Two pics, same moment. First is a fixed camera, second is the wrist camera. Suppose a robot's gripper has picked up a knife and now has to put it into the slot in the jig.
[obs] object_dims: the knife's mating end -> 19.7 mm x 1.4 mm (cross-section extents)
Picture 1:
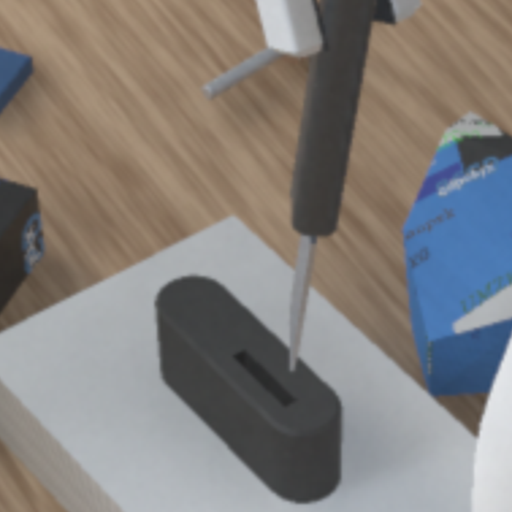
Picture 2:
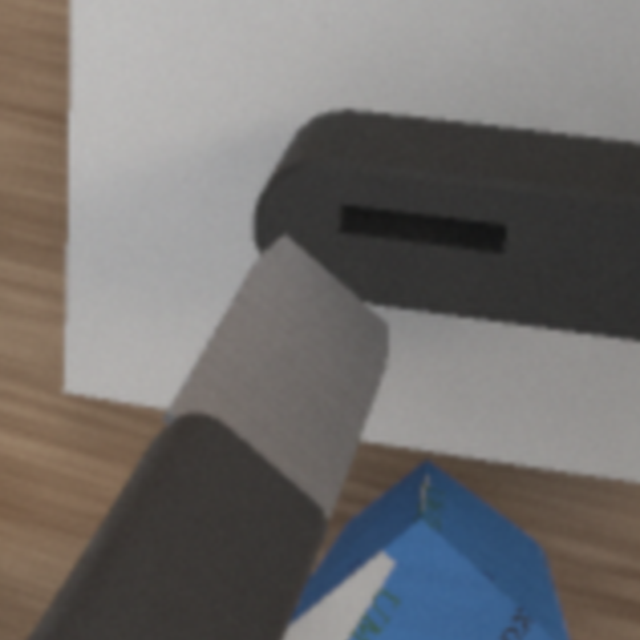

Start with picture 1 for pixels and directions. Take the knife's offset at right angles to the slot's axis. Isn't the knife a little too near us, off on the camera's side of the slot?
Yes

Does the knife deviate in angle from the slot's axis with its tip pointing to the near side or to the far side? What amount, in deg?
1° to the near side

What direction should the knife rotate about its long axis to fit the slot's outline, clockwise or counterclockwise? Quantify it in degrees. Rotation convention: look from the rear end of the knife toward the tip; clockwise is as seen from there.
36° counterclockwise

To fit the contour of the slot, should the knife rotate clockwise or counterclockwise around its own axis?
counterclockwise

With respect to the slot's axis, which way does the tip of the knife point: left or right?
left

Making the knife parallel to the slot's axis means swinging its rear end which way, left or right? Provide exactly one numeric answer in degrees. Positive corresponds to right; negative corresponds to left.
-7
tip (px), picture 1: [291, 346]
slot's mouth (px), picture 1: [264, 378]
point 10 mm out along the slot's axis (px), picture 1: [263, 349]
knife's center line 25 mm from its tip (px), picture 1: [303, 270]
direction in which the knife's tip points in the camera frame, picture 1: [-0.14, 0.64, 0.76]
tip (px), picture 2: [335, 281]
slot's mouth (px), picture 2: [421, 228]
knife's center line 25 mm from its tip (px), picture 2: [285, 390]
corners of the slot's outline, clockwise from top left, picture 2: [339, 203], [507, 224], [503, 254], [337, 232]
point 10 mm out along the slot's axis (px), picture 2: [415, 255]
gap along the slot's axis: 17.2 mm
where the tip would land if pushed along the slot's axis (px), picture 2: [353, 234]
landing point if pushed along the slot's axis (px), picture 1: [292, 395]
